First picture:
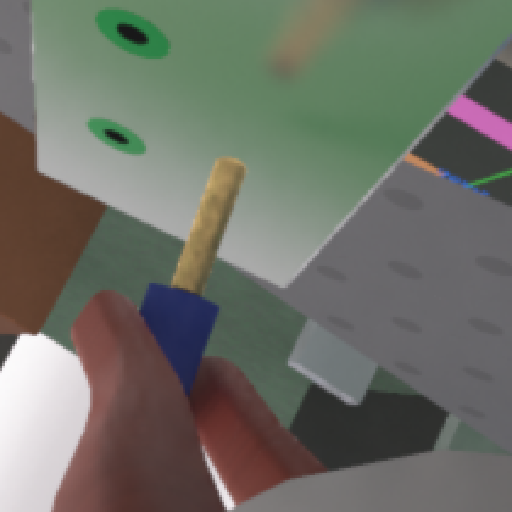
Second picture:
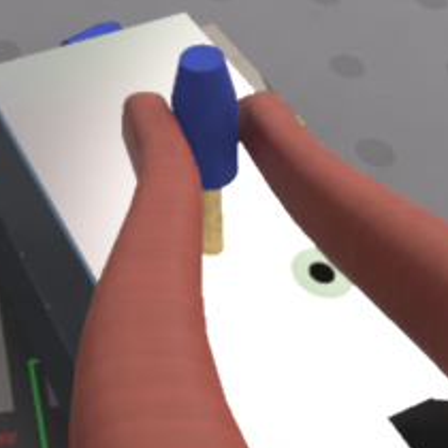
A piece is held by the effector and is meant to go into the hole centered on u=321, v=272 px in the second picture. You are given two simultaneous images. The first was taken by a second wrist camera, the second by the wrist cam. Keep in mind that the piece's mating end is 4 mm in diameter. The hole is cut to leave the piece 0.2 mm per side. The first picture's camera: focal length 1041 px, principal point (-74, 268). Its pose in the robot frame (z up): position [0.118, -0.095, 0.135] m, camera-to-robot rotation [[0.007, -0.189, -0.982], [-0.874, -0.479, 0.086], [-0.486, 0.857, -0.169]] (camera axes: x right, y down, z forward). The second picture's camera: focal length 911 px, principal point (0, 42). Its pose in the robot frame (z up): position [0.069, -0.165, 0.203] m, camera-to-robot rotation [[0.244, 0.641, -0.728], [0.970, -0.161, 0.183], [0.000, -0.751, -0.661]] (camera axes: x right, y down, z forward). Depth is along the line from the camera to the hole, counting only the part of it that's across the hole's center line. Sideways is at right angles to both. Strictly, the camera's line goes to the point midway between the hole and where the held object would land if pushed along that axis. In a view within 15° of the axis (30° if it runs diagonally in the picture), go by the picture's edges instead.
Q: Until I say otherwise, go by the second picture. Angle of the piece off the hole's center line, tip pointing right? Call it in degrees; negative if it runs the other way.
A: +11
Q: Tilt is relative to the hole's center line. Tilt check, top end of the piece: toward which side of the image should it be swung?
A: Right
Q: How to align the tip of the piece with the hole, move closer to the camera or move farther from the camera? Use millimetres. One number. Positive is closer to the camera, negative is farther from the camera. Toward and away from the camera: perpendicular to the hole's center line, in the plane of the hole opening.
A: -8.8
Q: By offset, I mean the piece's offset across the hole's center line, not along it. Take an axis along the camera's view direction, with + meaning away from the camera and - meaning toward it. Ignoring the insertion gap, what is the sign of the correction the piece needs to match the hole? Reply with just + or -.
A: +
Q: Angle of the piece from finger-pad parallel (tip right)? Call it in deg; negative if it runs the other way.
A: +10
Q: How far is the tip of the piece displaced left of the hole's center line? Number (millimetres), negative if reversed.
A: +16.9
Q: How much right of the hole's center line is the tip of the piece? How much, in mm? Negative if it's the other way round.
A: -16.9
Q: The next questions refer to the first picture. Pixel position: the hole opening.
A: (132, 33)
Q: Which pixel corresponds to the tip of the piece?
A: (233, 161)
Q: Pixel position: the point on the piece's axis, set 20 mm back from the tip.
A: (178, 310)
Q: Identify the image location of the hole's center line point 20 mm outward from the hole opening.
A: (57, 169)
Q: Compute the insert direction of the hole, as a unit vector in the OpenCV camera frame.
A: [0.49, -0.86, 0.17]
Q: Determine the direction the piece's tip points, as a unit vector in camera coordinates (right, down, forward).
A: [0.35, -0.93, 0.05]
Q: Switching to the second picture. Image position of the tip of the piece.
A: (212, 249)
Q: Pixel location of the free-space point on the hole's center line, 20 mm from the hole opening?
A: (352, 194)
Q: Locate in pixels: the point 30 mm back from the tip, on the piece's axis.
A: (204, 107)
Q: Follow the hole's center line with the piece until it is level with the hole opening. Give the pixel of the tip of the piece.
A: (205, 274)
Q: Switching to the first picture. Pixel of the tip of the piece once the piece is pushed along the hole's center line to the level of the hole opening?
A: (256, 115)
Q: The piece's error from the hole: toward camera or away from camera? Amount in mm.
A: Away from camera, 5.3 mm.
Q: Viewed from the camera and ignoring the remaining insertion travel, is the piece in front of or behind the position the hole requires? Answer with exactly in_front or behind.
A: behind
